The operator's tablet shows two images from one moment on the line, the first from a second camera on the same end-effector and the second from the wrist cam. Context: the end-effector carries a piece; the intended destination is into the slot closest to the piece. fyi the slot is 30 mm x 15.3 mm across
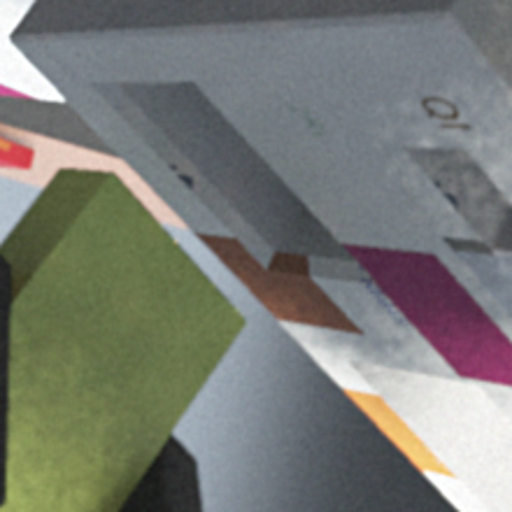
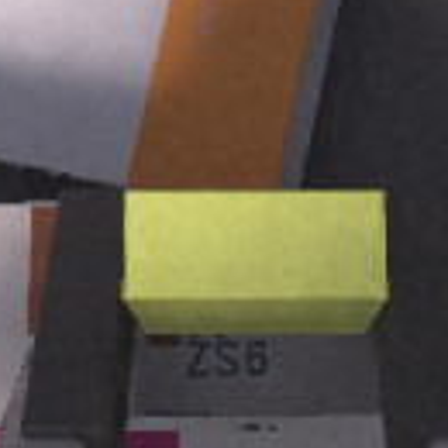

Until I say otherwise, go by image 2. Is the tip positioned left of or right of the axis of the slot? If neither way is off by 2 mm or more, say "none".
none
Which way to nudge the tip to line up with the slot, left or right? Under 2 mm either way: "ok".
ok
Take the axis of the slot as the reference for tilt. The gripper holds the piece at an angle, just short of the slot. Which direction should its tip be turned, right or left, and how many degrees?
Right, 2 degrees
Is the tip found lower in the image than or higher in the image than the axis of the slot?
Higher
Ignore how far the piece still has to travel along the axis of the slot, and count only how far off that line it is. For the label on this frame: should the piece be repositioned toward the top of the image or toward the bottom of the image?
Bottom
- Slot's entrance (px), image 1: [232, 183]
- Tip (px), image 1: [155, 242]
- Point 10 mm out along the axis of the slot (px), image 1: [184, 256]
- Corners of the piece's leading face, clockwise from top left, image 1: [61, 164], [114, 169], [248, 320], [192, 308]
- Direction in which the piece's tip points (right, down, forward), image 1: [0.59, -0.72, 0.38]
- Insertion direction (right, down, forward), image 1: [0.55, -0.74, 0.38]
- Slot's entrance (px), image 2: [256, 349]
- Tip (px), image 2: [255, 290]
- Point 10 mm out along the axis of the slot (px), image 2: [253, 343]
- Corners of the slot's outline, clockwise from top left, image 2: [133, 285], [379, 283], [383, 415], [131, 416]
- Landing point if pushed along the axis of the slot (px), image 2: [257, 298]
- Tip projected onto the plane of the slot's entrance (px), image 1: [197, 179]
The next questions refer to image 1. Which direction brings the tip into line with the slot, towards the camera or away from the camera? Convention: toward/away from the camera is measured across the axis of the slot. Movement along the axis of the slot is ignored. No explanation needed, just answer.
Towards
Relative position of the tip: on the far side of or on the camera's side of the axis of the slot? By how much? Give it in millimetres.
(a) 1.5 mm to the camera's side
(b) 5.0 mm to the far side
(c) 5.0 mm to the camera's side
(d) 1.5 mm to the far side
b
